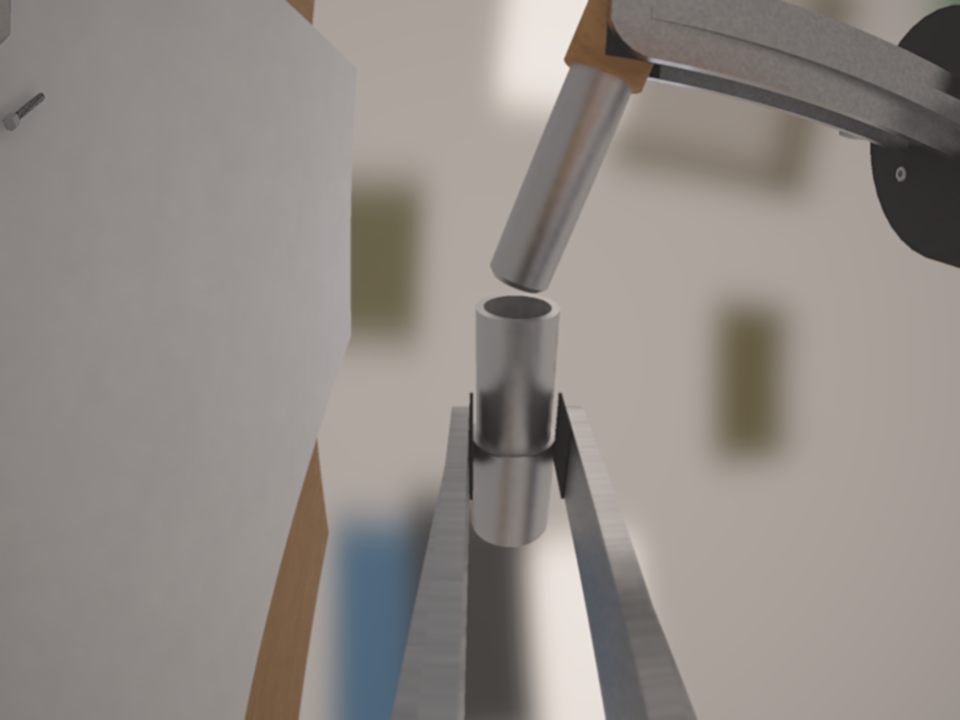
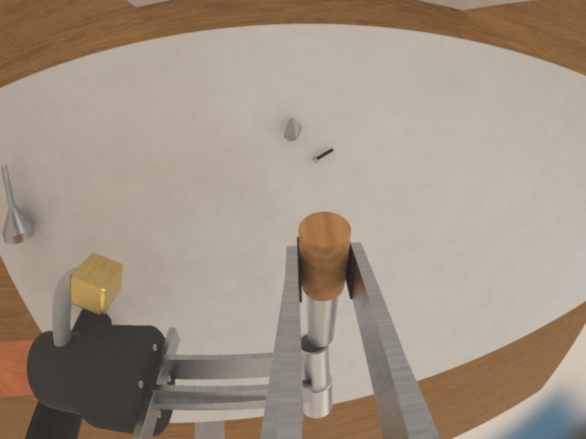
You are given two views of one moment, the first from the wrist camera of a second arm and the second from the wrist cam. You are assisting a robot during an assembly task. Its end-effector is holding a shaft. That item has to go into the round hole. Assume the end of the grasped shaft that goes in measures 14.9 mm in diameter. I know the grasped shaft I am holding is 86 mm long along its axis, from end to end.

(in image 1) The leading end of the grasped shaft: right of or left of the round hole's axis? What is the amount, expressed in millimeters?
0 mm
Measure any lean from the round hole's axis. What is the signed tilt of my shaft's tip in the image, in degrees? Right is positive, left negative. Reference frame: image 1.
-20°
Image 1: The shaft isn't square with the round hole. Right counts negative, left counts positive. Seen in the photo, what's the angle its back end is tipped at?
-20°
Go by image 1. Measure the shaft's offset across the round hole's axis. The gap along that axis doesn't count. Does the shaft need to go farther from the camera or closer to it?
Closer to the camera, by 5 mm.
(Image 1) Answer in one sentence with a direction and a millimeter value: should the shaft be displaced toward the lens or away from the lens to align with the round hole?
It should be displaced 5 mm toward the lens.
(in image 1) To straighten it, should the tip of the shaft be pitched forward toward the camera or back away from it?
The tip should be pitched back away from the camera.
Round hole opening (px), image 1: [517, 306]
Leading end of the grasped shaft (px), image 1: [516, 282]
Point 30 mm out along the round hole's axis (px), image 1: [520, 176]
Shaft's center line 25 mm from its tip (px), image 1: [556, 185]
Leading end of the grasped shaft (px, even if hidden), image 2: [320, 336]
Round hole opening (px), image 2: [312, 342]
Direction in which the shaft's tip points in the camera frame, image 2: [0.05, 0.74, 0.67]
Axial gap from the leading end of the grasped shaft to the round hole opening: 4 mm
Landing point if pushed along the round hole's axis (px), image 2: [320, 341]
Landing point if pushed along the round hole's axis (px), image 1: [516, 299]
